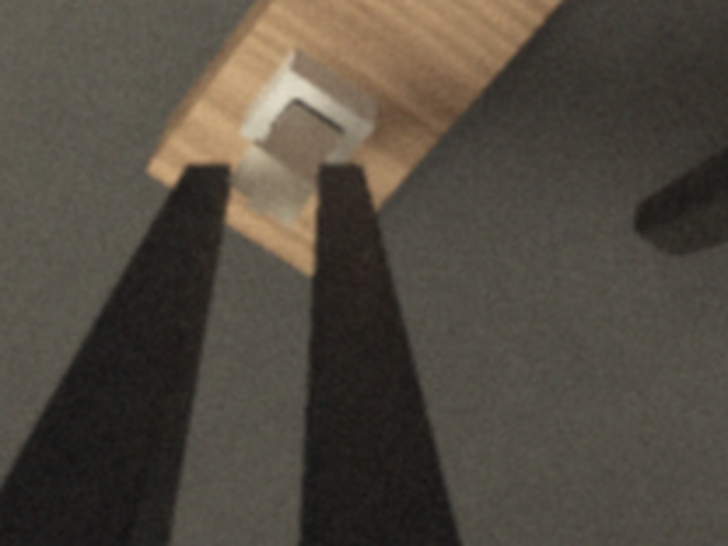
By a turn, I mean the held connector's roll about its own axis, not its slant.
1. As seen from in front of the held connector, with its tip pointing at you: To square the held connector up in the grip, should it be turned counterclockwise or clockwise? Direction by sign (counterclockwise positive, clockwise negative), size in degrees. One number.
-32
